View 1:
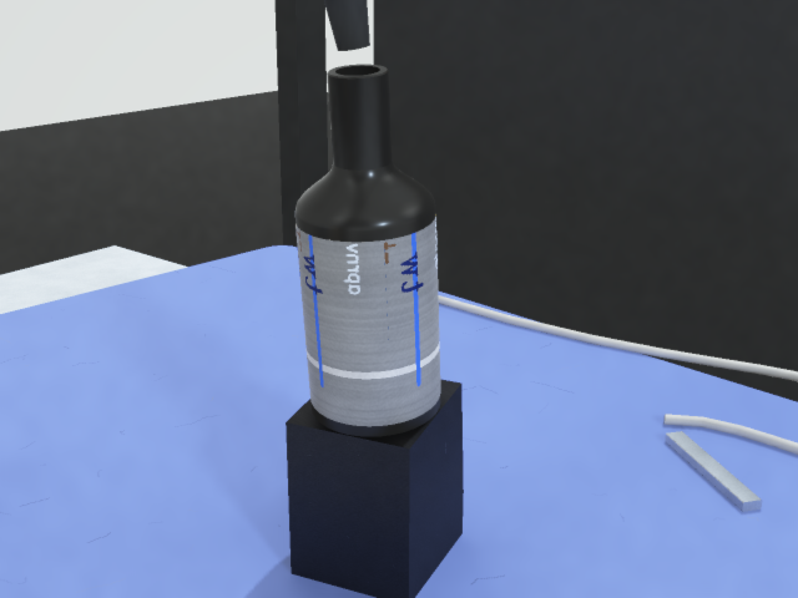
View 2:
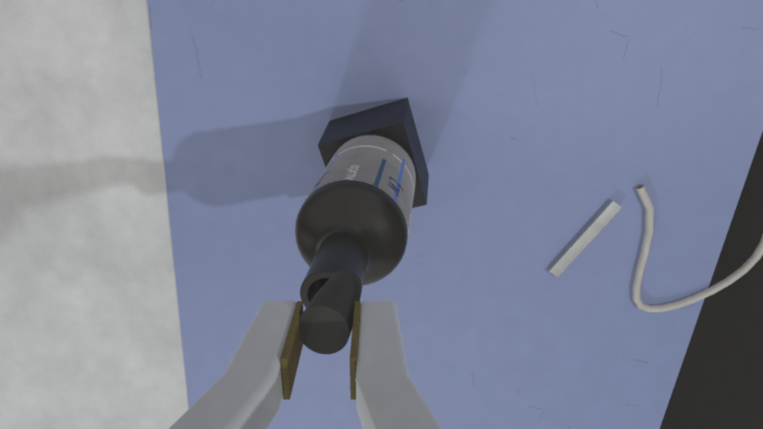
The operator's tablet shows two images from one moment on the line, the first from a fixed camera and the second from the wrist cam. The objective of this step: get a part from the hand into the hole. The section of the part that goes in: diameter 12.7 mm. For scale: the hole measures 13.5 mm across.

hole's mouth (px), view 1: [357, 70]
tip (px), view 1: [353, 47]
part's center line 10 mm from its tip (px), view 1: [348, 14]
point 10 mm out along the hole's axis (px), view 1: [355, 36]
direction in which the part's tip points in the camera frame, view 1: [0.16, 0.92, 0.36]
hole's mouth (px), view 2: [328, 296]
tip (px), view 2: [345, 285]
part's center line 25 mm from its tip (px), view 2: [325, 326]
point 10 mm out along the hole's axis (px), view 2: [321, 314]
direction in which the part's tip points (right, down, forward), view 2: [0.14, -0.28, 0.95]
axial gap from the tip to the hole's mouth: 4.9 mm
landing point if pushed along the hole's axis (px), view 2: [348, 277]
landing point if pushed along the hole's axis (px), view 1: [354, 63]
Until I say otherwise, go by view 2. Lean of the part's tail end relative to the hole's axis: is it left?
yes
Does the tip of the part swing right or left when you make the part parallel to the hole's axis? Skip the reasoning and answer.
left
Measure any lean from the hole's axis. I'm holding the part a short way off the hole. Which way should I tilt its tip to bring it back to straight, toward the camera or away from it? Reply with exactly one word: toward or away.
toward
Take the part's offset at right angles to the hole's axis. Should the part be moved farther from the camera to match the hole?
Yes
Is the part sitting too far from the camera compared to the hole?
No
